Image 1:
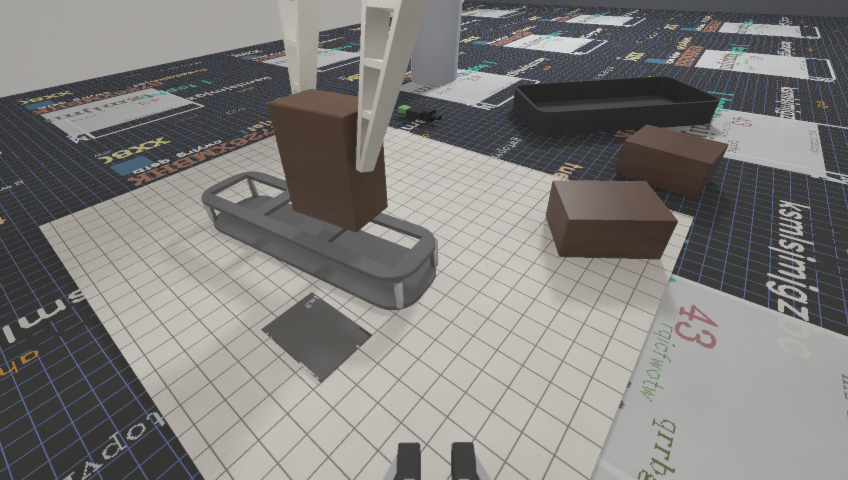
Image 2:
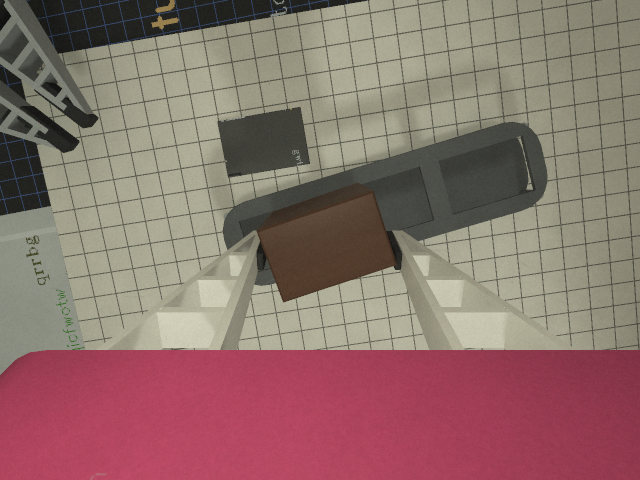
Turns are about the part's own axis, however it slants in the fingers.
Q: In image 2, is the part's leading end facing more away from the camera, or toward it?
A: away
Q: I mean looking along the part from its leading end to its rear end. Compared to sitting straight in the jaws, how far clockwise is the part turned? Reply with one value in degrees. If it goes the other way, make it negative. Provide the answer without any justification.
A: 19
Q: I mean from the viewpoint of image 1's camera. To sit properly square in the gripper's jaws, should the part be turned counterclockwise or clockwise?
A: clockwise
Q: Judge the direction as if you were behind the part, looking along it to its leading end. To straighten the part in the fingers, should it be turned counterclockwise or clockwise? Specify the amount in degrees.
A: 19° clockwise
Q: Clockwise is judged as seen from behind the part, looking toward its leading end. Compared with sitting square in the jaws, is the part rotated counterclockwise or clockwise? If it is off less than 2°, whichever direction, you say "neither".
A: counterclockwise
